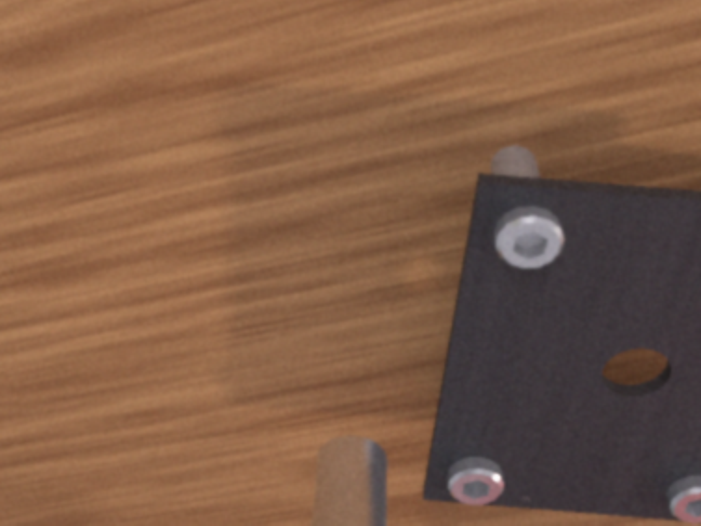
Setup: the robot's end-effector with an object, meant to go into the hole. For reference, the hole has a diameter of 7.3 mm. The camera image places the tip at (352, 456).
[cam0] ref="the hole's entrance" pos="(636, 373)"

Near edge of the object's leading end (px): (345, 432)
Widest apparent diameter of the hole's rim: 70 px
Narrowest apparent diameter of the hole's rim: 47 px
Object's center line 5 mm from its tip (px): (350, 507)
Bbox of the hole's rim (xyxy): [602, 348, 671, 396]
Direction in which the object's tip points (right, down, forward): [0.05, -0.50, 0.87]
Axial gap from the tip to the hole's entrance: 16.8 mm
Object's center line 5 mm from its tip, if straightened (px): (350, 507)
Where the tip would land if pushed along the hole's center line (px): (357, 318)
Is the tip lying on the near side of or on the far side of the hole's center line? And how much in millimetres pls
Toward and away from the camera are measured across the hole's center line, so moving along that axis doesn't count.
12.2 mm to the near side
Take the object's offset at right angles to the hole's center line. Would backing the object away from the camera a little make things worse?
No
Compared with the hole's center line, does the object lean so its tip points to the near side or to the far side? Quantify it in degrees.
0 degrees
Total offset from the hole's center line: 30.9 mm
